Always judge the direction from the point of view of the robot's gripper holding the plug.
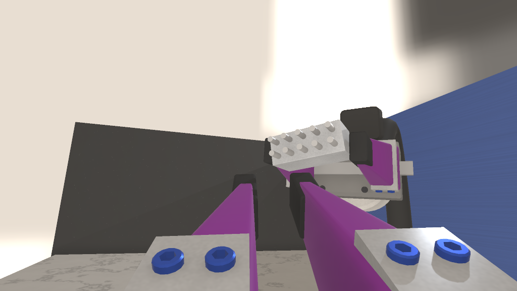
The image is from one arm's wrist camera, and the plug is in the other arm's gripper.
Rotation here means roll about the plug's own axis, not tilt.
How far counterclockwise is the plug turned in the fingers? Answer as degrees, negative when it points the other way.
-10
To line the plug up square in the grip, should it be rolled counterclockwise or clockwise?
Counterclockwise
